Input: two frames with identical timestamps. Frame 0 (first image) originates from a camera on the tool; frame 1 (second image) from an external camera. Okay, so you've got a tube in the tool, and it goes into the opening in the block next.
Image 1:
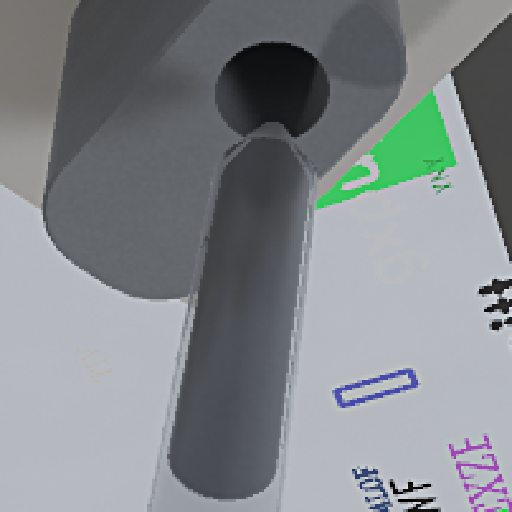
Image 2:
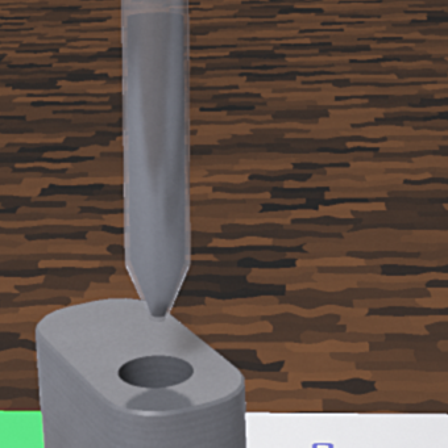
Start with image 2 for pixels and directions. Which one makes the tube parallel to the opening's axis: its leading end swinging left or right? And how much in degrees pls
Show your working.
Leading end at (158, 319)
50 mm back along its center line: (155, 55)
If it were straight, that would be at (144, 61)
The difference has a component of 11.1 px right
At about 5.56 px/mm, that's 11.1 / 5.56 = 2.0 mm
Its back end leans asin(2.0 / 50) = 2° that way, so its leading end points left
Answer: right, 2 deg
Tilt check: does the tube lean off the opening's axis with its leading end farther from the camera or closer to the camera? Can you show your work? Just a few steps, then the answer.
If it were straight, the tube would be seen about 67° from end-on
It's seen about 72° from end-on
Its back end leans 72 - 67 = 5° farther from the camera, so its leading end points closer to the camera
Answer: closer
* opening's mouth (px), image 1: (272, 93)
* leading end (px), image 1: (272, 132)
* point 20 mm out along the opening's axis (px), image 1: (275, 182)
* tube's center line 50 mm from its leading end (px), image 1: (230, 410)
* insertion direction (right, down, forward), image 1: [0.04, -0.69, 0.72]
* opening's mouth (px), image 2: (155, 371)
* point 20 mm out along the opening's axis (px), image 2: (150, 272)
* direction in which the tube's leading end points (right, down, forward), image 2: [0.02, 0.99, 0.17]
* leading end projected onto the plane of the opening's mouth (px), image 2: (160, 372)
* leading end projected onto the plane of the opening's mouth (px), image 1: (271, 86)
